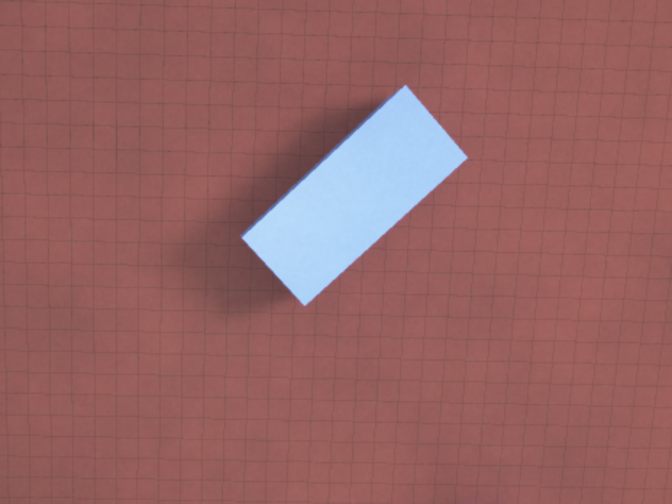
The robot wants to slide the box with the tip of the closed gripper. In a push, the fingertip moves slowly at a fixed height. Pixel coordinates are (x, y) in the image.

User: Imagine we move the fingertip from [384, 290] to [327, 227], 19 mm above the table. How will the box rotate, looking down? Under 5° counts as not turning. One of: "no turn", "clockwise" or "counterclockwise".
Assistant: clockwise
